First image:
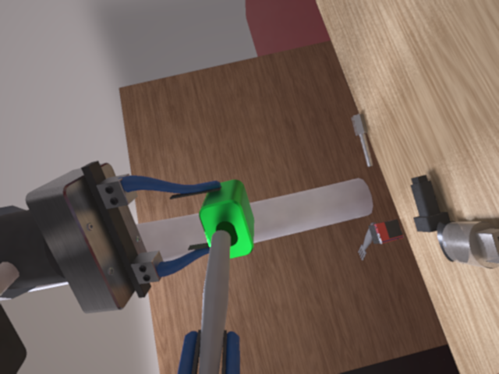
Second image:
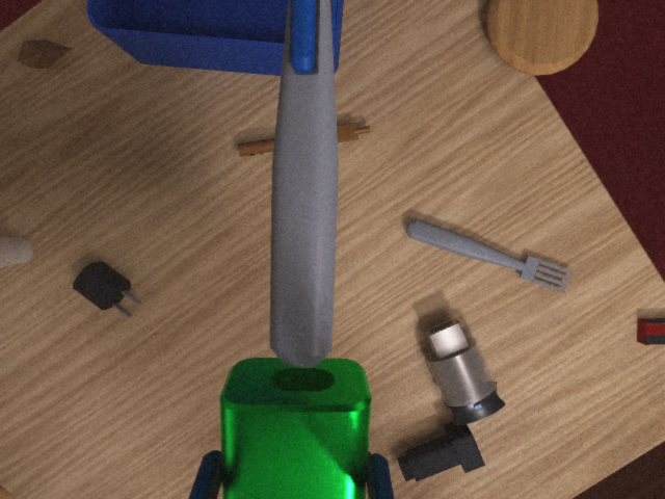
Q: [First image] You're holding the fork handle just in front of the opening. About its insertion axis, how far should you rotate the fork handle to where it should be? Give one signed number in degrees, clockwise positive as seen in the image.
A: -19°
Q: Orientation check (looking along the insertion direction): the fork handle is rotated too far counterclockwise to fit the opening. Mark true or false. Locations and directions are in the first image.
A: False
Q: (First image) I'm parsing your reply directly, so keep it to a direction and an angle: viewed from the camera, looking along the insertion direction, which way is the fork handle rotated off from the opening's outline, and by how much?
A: clockwise 19°
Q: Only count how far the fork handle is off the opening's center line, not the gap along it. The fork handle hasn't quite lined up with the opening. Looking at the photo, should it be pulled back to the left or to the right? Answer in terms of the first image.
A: It should be pulled back to the right.
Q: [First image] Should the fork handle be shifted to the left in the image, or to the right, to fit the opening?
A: It should be shifted to the right.
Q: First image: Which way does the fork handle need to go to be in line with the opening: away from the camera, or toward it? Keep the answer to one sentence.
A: It needs to go toward the camera.
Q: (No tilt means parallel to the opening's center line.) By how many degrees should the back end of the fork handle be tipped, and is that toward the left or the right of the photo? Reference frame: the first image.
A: 4°, toward the left.
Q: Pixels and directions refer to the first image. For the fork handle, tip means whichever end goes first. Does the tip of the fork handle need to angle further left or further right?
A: Further right
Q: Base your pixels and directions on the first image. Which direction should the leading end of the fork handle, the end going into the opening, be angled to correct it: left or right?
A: right
